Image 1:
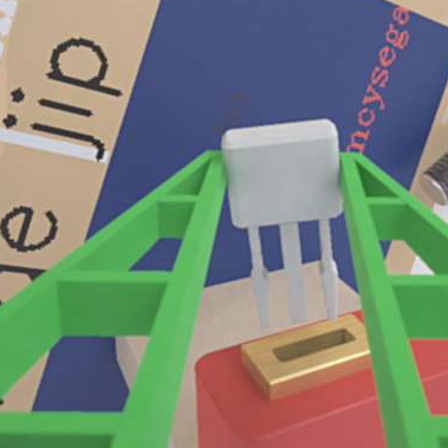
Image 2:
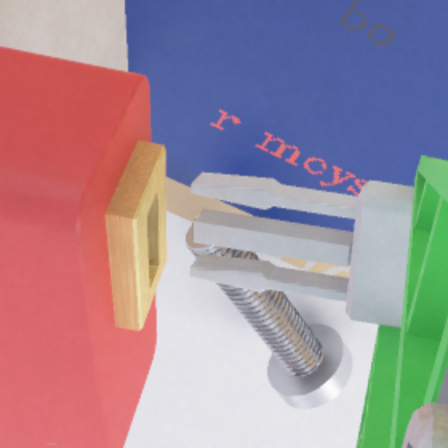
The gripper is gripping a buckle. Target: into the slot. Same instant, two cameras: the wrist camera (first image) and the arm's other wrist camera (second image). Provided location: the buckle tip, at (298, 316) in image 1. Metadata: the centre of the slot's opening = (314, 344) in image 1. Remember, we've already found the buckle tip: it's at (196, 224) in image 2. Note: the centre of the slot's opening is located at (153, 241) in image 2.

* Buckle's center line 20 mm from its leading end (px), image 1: (289, 236)
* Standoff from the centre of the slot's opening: 6 mm
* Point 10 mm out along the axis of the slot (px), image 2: (218, 253)
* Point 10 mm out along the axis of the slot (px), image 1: (314, 302)

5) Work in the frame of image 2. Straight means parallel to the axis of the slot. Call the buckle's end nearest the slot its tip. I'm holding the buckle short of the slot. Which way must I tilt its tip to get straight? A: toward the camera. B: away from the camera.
A

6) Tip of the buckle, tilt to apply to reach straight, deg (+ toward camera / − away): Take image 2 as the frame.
9°

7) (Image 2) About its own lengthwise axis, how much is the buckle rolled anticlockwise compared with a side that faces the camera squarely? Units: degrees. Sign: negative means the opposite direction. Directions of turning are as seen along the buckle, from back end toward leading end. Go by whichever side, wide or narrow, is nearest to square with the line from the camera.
28
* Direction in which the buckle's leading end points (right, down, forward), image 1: [0.09, 0.93, 0.37]
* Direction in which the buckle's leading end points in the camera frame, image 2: [-0.99, -0.15, 0.05]
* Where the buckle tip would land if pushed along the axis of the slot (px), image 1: (298, 340)

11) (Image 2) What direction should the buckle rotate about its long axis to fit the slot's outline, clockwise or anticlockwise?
Anticlockwise
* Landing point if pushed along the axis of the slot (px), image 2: (158, 217)

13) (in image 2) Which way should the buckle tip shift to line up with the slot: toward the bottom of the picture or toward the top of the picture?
Down
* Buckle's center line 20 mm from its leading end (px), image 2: (322, 244)

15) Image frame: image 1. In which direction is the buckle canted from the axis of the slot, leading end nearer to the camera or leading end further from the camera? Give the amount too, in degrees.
8 degrees further
